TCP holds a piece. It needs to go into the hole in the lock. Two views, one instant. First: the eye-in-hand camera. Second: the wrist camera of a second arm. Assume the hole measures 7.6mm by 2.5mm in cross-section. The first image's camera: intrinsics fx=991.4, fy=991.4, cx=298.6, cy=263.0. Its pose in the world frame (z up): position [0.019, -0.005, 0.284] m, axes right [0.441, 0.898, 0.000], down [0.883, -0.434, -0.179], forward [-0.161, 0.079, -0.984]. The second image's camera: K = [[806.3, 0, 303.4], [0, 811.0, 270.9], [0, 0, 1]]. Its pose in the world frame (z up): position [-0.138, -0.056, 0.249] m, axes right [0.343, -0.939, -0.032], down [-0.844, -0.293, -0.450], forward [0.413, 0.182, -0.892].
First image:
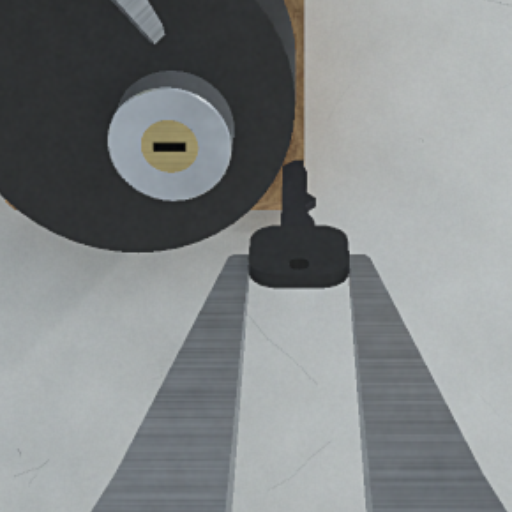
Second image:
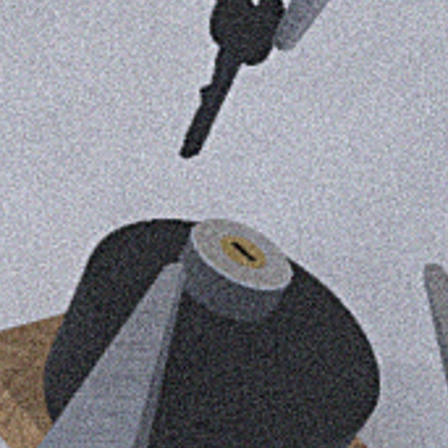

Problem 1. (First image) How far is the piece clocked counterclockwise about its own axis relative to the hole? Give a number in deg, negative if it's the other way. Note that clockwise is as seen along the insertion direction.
0
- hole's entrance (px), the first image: (169, 146)
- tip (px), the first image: (299, 163)
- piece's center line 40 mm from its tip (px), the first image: (299, 255)
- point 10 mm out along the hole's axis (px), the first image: (164, 165)
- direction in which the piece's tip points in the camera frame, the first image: [0.00, -0.51, 0.86]
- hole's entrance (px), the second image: (243, 251)
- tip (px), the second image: (183, 156)
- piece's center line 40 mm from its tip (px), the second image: (246, 19)
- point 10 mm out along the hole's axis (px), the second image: (260, 221)
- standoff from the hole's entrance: 8.6 mm
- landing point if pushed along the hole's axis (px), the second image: (171, 182)
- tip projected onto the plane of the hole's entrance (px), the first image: (299, 147)
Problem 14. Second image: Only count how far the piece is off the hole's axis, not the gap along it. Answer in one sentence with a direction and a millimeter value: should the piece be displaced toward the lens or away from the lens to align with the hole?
It should be displaced 16.0 mm toward the lens.
